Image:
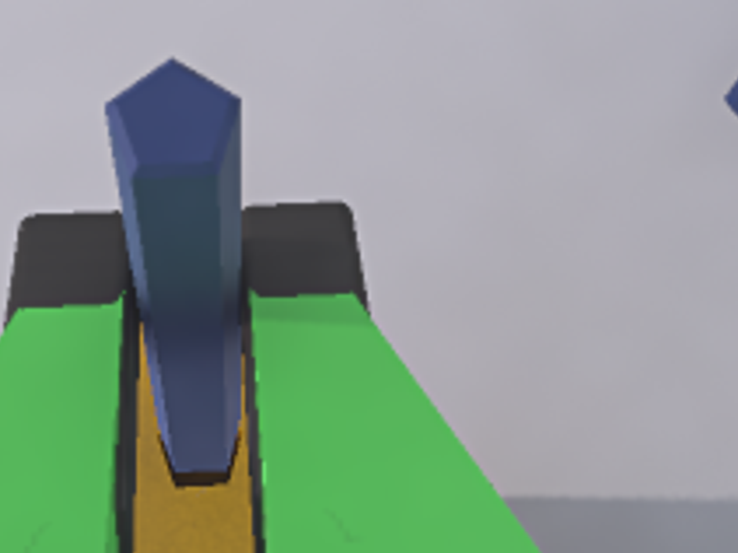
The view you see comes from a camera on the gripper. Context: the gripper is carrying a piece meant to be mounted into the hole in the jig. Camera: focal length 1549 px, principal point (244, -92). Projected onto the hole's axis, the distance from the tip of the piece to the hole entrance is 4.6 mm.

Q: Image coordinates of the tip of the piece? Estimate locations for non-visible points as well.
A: (199, 435)
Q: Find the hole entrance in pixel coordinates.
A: (200, 448)
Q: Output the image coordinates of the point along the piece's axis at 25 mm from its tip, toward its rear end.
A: (193, 363)
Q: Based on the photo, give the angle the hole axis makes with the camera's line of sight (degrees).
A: 15.7°
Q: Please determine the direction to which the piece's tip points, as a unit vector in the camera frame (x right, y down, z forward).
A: [0.00, 0.54, 0.84]
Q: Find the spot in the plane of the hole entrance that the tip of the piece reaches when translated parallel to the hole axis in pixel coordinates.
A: (202, 448)
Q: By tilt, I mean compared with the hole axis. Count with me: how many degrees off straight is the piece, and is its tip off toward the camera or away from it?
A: 1.9 degrees, away from the camera.
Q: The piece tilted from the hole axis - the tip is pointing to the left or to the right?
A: Left
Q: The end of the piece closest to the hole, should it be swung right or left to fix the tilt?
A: It should be swung right.
